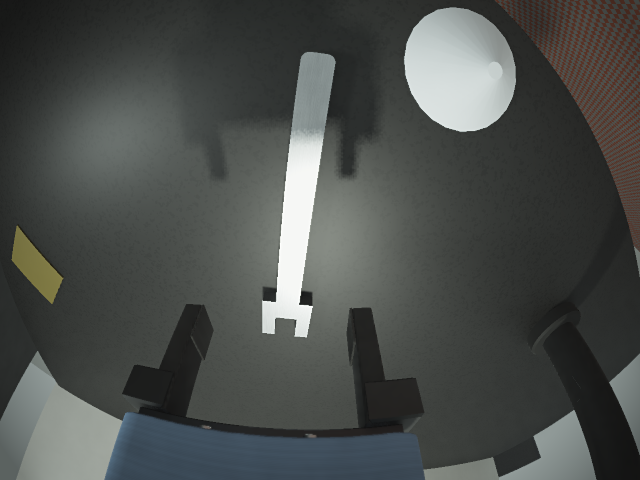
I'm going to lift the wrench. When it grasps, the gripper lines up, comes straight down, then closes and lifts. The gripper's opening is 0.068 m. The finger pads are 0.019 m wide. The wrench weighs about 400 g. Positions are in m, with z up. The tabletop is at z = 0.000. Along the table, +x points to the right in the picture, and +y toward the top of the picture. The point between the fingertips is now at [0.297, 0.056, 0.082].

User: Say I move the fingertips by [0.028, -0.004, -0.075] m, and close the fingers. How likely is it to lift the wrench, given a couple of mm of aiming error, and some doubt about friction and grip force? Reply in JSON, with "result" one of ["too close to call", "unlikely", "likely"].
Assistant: {"result": "too close to call"}
